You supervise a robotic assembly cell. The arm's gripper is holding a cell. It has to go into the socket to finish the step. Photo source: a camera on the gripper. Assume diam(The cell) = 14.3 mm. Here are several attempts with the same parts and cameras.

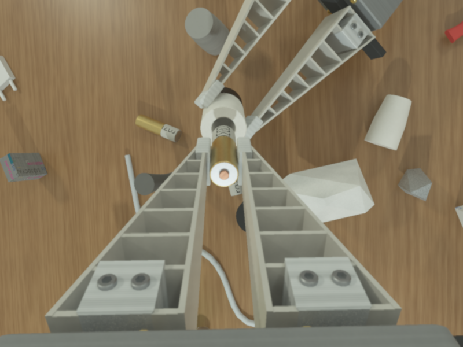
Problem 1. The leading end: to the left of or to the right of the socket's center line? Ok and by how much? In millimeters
0.0 mm

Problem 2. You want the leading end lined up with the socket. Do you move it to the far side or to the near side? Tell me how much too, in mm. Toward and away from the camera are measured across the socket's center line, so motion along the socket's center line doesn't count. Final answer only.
0.0 mm

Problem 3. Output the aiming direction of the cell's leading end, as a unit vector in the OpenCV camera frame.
[-0.03, -0.46, 0.89]

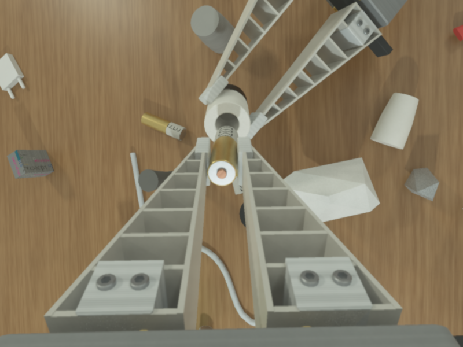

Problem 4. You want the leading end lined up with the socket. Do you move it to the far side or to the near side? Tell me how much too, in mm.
Near side, 3.2 mm

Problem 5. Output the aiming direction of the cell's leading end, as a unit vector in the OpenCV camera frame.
[0.04, -0.44, 0.90]

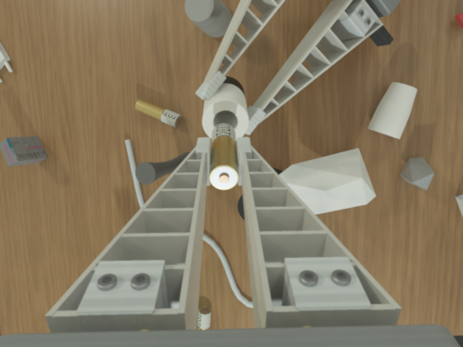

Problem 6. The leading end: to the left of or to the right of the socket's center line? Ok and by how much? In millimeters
Left, 1.3 mm

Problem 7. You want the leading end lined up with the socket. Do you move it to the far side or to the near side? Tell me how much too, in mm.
Near side, 2.4 mm

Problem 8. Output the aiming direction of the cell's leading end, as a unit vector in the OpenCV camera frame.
[-0.03, -0.52, 0.86]

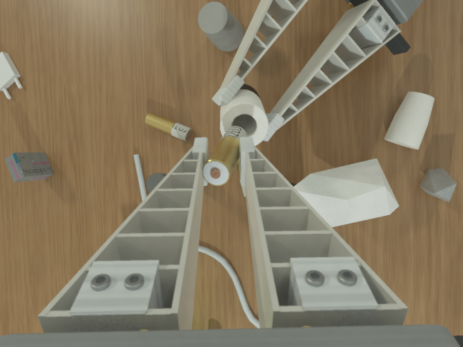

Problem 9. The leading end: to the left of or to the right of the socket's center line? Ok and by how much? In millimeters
Left, 5.8 mm

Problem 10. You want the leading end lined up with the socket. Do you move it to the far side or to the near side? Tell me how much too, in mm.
Near side, 4.4 mm

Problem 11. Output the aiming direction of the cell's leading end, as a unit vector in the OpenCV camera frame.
[0.21, -0.44, 0.88]

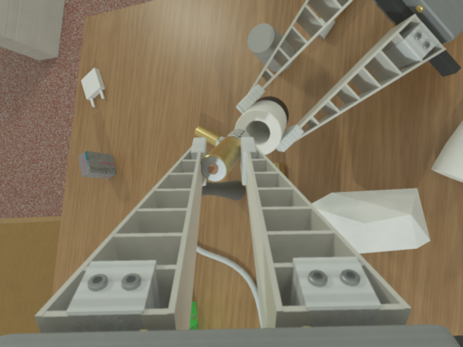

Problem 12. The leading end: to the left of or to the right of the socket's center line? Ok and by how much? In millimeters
Left, 9.6 mm

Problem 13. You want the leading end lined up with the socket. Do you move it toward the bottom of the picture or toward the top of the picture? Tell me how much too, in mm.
Up, 2.6 mm

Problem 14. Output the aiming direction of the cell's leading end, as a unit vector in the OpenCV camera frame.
[0.27, -0.36, 0.89]

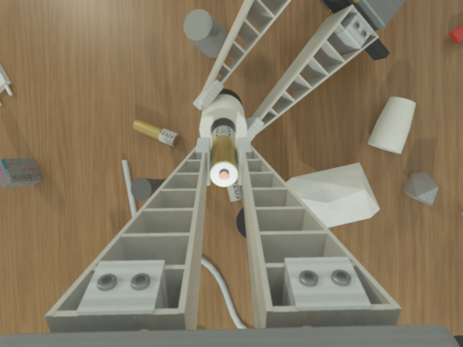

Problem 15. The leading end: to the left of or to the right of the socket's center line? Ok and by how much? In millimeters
Right, 0.1 mm

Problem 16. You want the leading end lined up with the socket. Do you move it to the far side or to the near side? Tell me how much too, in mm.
Near side, 2.2 mm

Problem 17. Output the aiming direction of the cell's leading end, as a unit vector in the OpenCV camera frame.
[-0.03, -0.46, 0.89]

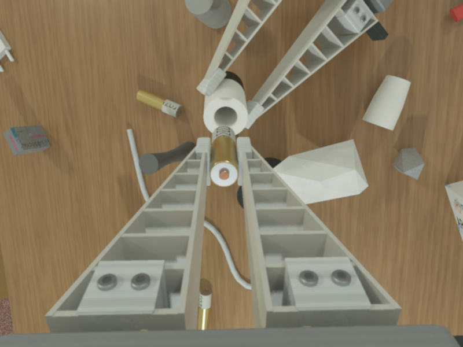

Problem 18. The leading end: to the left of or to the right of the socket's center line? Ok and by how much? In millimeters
Left, 1.7 mm

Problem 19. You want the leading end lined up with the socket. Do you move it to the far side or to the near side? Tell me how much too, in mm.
Near side, 1.1 mm

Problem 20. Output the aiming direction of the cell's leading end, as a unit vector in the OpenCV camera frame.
[-0.03, -0.46, 0.89]
